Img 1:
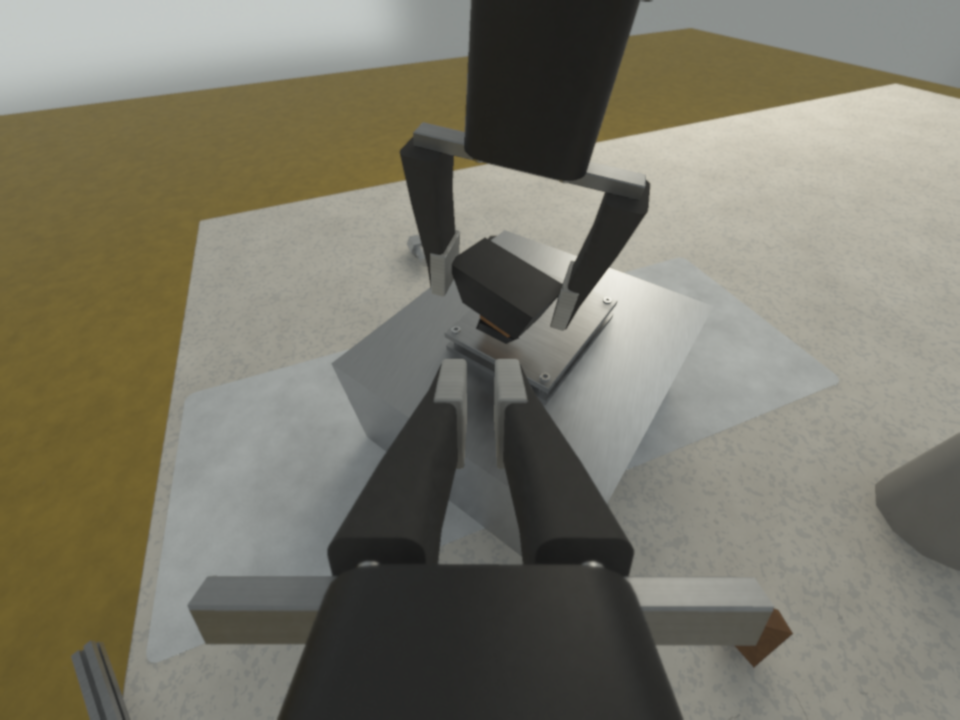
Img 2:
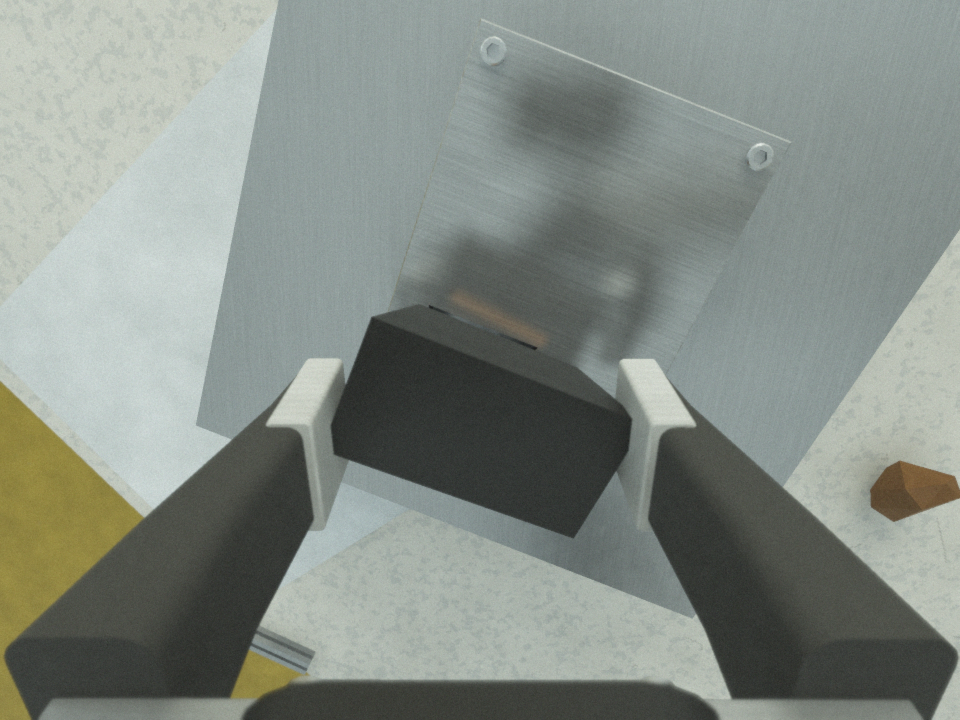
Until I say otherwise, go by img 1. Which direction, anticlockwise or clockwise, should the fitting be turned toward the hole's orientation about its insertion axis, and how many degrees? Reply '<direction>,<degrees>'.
anticlockwise,3

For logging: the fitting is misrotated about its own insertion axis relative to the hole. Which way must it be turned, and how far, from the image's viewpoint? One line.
counterclockwise 3 degrees

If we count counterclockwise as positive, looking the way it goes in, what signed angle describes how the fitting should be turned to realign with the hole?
3°

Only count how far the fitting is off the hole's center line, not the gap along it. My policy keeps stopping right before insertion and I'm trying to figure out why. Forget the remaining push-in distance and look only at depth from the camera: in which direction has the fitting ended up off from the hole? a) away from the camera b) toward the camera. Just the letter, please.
b

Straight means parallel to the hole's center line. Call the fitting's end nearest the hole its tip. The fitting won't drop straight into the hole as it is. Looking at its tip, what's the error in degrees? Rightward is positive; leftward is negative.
-6°

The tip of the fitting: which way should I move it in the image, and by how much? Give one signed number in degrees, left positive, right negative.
-6°

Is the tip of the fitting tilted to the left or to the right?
The tip is tilted to the left.

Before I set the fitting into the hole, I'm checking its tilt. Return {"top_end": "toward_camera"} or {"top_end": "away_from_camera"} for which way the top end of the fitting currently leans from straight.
{"top_end": "toward_camera"}

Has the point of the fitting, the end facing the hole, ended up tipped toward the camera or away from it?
Away from it

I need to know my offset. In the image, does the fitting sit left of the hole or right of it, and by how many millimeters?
Right of it, 1.9 mm

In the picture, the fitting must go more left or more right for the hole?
More left

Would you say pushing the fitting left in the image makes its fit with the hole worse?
No
